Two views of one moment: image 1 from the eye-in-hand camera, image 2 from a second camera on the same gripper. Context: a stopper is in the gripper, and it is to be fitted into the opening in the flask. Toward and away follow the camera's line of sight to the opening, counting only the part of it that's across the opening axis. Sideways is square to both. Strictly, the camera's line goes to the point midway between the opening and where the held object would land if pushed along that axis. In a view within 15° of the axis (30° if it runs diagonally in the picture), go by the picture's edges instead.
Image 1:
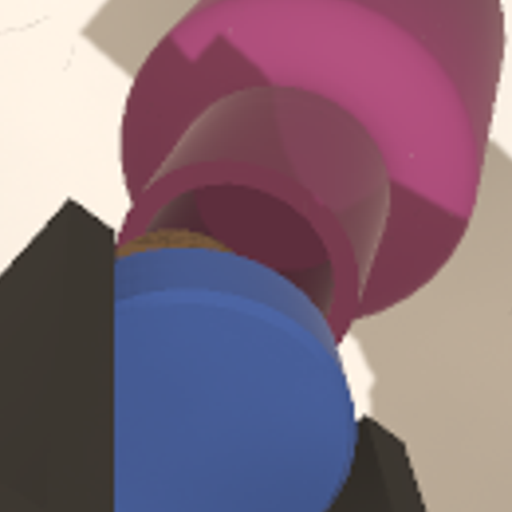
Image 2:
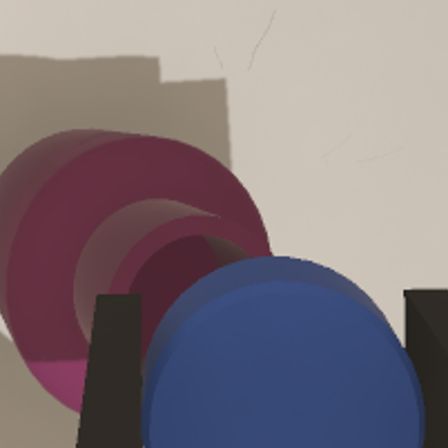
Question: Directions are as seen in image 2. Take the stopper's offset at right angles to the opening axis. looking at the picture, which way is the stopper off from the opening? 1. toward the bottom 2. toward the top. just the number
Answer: 2
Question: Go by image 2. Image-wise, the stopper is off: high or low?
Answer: High
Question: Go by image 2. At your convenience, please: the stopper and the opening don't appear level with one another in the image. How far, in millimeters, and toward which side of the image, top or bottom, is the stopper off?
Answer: Toward the top, 1.0 mm
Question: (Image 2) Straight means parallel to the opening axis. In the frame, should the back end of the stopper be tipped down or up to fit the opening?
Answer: up
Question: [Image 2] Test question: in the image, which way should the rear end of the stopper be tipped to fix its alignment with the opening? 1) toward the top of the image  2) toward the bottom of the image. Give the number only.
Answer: 1
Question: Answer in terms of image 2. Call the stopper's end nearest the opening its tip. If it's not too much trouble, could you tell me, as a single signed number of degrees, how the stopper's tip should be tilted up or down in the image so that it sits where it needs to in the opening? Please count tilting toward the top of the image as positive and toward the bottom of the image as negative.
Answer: -11.1°
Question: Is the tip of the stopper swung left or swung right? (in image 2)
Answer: It's swung right.
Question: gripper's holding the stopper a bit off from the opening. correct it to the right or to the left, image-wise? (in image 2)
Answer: to the left
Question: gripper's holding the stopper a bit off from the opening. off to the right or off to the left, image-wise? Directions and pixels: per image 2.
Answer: to the right
